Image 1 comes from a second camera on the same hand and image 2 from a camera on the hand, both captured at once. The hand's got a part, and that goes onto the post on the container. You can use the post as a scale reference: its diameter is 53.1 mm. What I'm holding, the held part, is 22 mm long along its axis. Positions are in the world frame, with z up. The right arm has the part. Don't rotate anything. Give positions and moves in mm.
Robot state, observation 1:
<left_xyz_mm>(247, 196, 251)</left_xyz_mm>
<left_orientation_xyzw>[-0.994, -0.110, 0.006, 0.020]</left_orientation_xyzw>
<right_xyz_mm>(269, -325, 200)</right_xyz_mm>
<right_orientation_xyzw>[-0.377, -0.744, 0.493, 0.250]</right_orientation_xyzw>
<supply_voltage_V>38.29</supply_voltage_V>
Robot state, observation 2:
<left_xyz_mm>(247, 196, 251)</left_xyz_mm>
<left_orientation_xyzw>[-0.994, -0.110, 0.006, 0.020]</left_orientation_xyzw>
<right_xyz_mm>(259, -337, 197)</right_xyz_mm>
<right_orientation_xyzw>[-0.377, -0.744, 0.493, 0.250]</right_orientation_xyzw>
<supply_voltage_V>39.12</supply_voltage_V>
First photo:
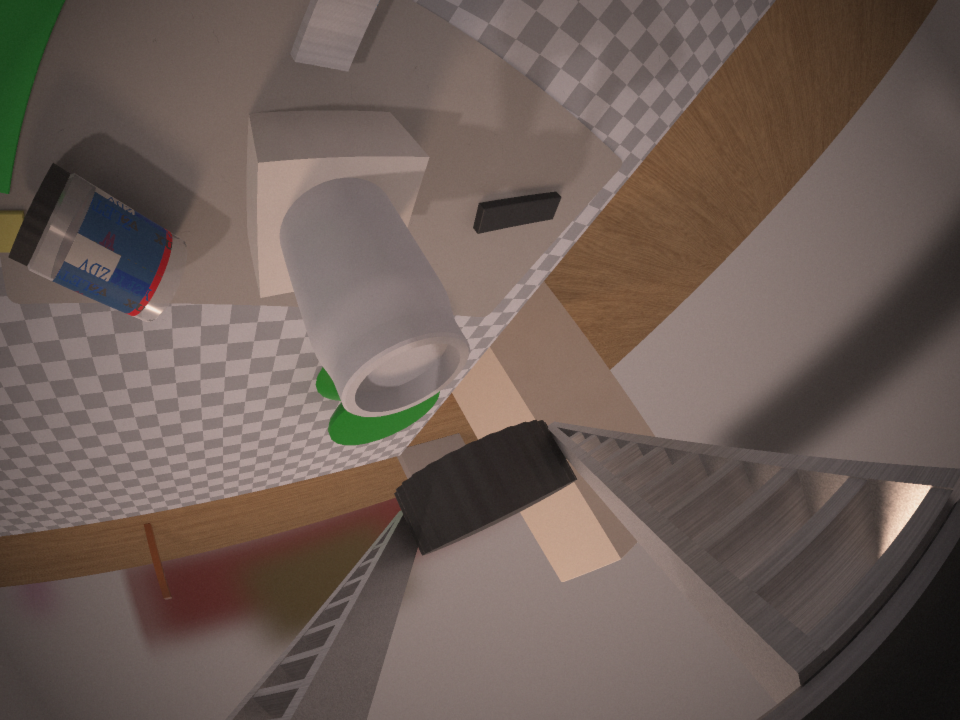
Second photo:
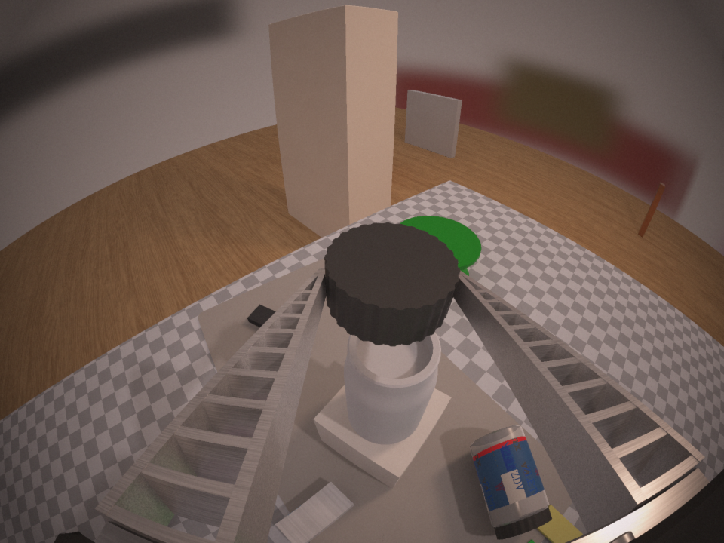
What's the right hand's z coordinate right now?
197

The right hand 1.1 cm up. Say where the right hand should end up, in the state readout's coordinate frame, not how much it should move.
(259, -337, 208)
